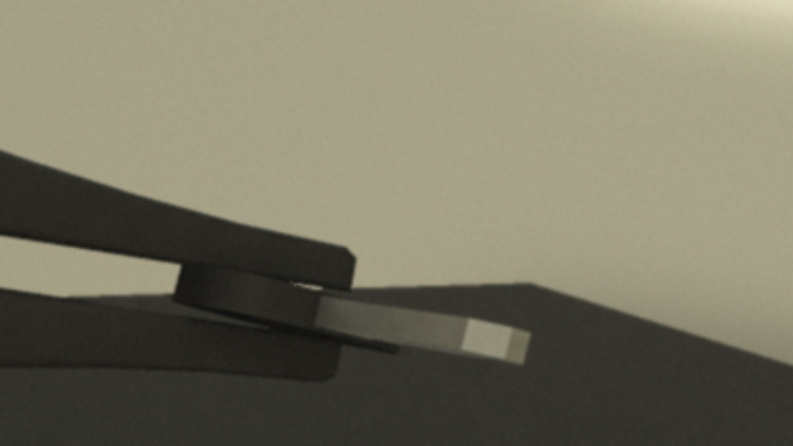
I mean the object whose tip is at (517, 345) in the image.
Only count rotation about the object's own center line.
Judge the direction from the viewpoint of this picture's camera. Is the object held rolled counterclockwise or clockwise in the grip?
clockwise
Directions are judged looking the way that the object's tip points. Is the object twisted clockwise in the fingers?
no
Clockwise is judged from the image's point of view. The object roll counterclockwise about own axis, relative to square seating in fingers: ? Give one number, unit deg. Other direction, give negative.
-6
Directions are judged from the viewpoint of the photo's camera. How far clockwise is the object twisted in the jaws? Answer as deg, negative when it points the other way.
6
